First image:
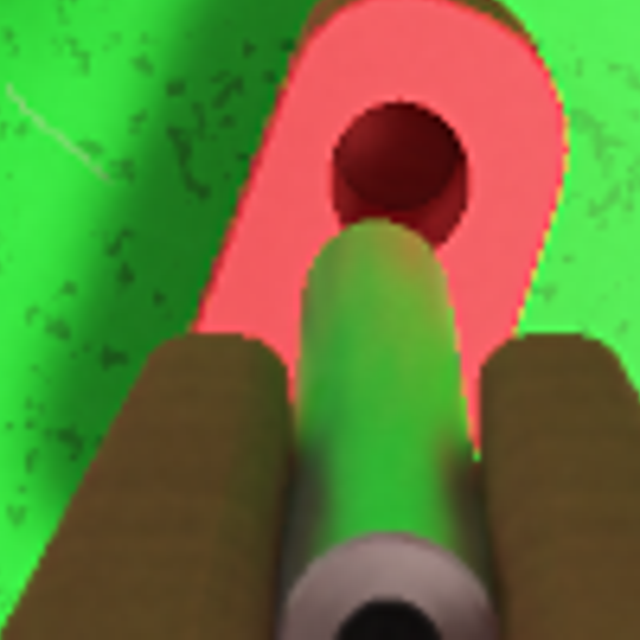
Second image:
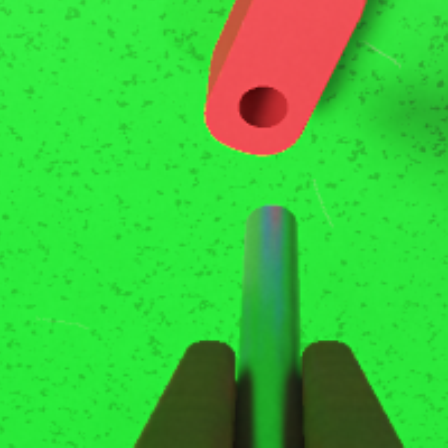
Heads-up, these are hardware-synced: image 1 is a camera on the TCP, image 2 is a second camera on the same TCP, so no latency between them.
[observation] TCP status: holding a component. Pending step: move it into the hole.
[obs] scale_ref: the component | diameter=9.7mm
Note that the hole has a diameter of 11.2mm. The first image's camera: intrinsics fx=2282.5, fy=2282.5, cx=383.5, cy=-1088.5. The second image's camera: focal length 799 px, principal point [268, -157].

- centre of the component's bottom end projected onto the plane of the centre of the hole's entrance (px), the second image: [271, 103]
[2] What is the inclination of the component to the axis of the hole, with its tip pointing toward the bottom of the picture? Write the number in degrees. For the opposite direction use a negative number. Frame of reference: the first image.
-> -2
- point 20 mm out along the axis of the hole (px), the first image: [402, 236]
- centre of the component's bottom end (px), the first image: [375, 305]
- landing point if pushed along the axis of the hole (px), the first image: [375, 193]
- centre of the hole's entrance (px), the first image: [399, 180]
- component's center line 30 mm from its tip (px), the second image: [269, 381]
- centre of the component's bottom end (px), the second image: [271, 226]
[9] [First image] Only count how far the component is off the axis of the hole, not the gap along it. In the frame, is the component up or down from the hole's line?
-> It's down from the line in the frame.
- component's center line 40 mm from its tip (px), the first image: [383, 544]
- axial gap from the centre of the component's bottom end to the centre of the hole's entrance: 35.2 mm
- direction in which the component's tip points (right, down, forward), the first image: [-0.01, 0.30, 0.95]
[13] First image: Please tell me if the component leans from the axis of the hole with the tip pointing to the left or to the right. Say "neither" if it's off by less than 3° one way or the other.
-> neither
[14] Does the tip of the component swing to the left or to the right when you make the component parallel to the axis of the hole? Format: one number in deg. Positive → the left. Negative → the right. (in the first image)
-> -1
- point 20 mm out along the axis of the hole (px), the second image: [262, 170]
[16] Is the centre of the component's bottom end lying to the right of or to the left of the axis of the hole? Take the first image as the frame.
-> left
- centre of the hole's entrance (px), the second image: [263, 107]
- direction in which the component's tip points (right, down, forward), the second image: [0.01, -0.30, 0.95]
